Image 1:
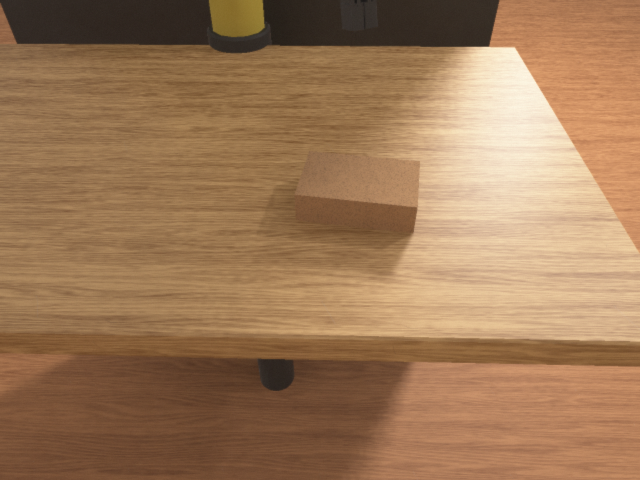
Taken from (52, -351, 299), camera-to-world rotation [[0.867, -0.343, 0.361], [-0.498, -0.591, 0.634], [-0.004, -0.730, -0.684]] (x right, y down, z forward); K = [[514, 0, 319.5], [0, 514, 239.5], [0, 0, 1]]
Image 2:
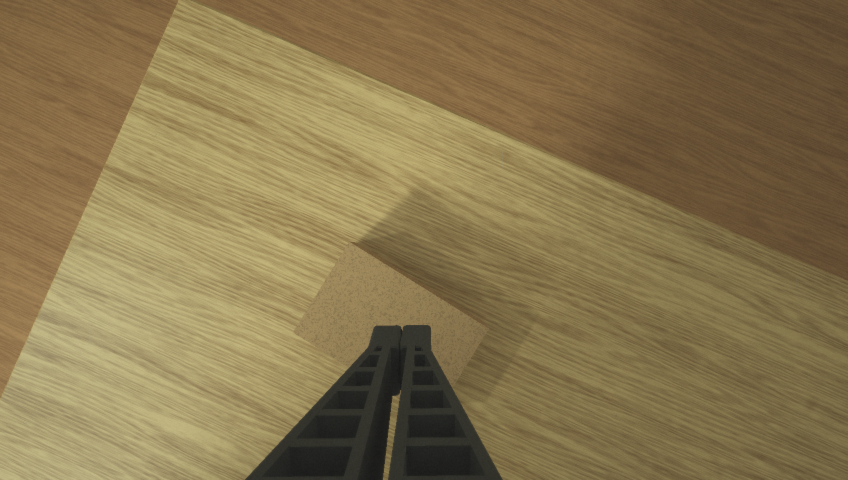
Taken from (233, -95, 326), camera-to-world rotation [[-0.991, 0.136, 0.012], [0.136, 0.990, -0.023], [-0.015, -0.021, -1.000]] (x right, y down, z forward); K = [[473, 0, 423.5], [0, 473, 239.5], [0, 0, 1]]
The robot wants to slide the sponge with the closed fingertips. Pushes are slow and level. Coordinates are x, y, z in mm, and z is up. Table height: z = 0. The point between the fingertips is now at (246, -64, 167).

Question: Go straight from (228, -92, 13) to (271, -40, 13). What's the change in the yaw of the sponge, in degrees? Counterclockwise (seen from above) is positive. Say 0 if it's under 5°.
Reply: 0
